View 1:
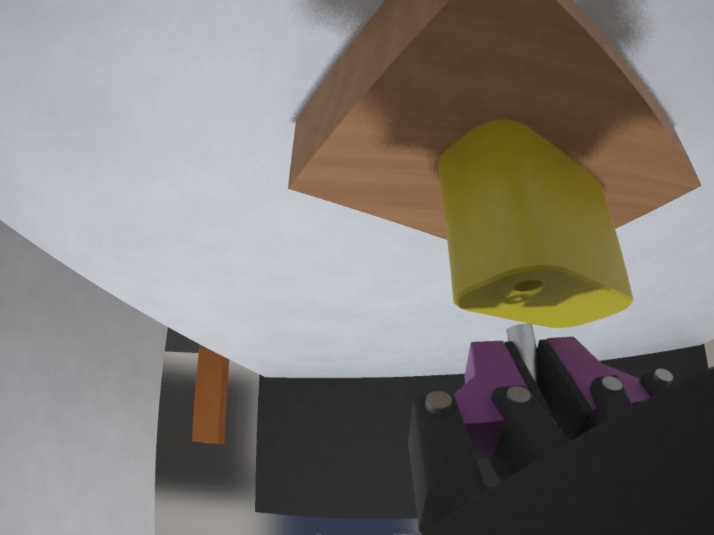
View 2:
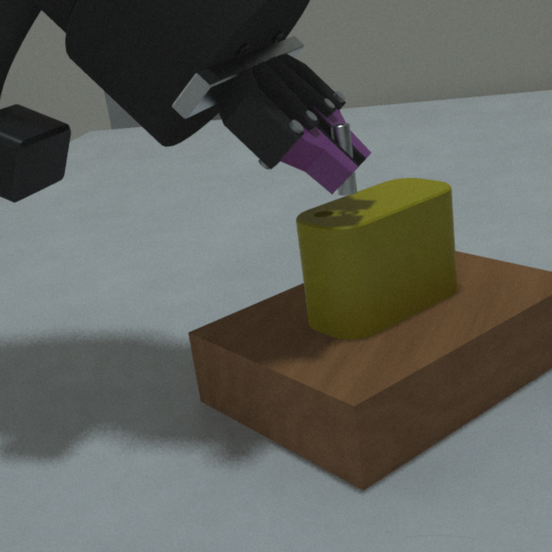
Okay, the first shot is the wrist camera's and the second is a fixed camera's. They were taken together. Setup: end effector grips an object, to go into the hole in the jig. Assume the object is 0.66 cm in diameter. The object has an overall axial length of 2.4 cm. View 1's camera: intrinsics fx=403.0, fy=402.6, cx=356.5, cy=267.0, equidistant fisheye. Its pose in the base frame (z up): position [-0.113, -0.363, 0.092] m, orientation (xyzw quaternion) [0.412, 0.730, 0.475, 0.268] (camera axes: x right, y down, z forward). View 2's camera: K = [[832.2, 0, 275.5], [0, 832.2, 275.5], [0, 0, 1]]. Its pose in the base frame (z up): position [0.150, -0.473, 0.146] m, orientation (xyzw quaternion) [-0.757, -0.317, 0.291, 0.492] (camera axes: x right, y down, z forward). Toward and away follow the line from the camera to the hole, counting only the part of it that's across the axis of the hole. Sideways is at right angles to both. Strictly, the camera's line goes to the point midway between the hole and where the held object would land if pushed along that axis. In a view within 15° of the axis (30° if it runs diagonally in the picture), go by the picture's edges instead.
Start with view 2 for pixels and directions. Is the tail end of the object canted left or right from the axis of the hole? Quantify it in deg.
0.6° left

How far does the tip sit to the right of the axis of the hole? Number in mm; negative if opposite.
9.2

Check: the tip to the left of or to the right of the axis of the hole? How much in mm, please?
9.2 mm right

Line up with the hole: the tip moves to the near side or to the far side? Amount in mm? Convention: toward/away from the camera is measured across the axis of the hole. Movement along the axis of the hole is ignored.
2.3 mm to the far side

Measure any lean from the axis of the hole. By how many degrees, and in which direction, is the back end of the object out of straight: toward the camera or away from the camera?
3.4°, away from the camera

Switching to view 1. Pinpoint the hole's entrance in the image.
[528, 285]

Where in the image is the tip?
[519, 327]

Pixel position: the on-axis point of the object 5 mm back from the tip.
[522, 347]

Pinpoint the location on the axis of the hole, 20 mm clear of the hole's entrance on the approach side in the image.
[539, 373]

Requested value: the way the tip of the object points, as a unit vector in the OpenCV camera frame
[-0.05, -0.90, 0.43]

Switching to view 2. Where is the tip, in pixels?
[347, 193]

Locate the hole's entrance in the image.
[323, 214]

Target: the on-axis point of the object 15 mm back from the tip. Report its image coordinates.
[342, 150]

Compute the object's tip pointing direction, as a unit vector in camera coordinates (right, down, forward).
[0.14, 0.95, 0.29]

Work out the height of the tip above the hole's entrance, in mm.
7.2

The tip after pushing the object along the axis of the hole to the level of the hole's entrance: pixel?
[349, 212]

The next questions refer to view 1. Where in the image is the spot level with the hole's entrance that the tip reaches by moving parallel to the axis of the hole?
[515, 299]

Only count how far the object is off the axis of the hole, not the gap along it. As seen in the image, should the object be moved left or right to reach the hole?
Right

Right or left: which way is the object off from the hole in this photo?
It's off to the left.
